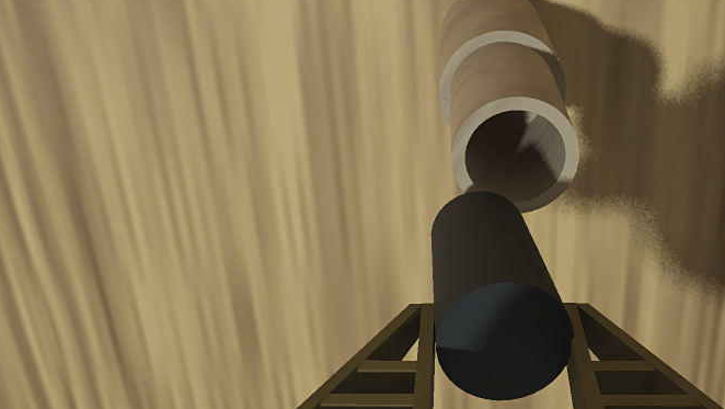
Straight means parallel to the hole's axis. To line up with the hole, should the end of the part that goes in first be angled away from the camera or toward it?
toward
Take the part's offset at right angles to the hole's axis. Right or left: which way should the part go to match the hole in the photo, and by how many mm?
Right, 7 mm
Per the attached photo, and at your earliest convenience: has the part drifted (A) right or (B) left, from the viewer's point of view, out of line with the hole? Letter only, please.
B
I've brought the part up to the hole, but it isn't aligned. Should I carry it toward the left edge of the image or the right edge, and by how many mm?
The right edge, 7 mm
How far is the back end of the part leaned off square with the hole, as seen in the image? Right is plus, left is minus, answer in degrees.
4°
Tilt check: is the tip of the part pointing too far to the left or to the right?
left
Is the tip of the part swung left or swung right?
It's swung left.
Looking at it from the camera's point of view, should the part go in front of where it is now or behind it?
front
